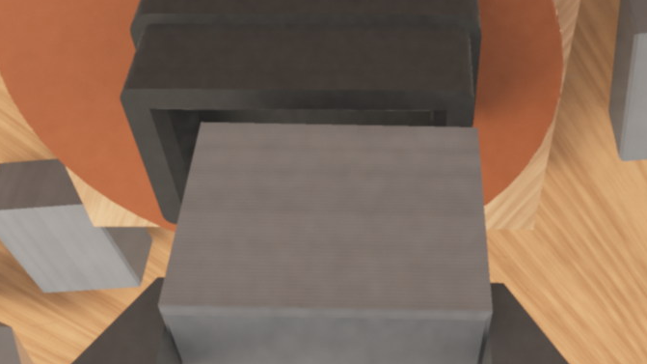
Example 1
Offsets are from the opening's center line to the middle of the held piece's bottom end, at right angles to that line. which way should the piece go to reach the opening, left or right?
left

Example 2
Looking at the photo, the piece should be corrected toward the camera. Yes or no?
No

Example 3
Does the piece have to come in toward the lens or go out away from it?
out
